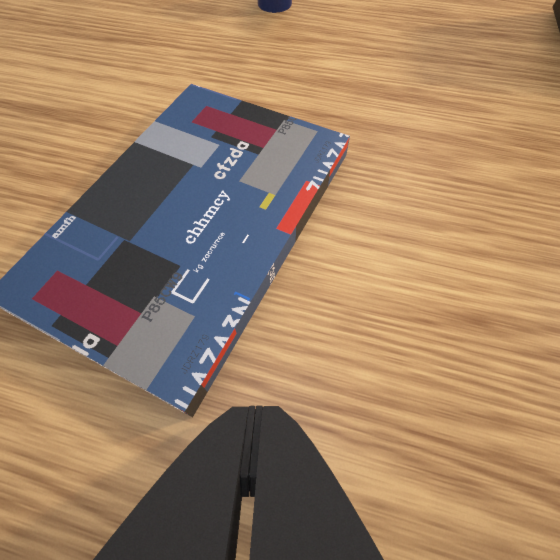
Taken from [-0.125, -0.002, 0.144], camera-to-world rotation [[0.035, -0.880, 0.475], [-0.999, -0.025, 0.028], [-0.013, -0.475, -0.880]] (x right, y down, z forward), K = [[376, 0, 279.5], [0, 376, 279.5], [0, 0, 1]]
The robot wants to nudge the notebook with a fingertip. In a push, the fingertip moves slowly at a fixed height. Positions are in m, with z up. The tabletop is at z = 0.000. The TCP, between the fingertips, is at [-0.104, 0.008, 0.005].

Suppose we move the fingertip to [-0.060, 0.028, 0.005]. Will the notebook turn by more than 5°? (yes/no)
yes

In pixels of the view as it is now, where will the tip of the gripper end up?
[214, 300]

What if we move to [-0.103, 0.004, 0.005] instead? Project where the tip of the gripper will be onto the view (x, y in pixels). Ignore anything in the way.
[268, 412]
